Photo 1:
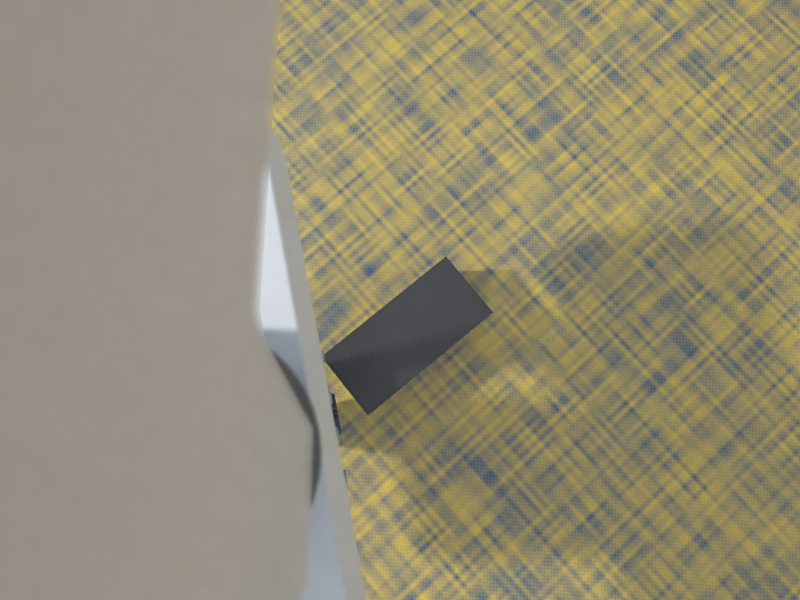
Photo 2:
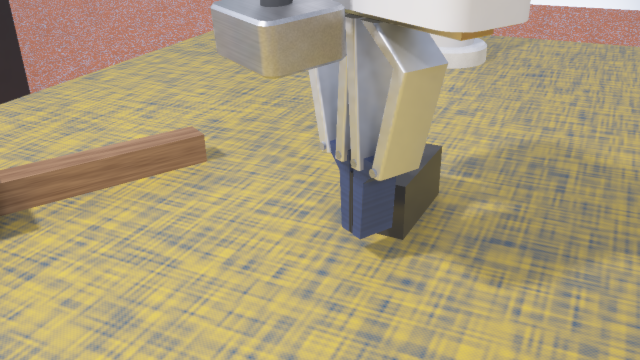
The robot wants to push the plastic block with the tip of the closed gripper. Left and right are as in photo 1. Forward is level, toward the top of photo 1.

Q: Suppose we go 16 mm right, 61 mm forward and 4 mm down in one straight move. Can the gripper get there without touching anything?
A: No.
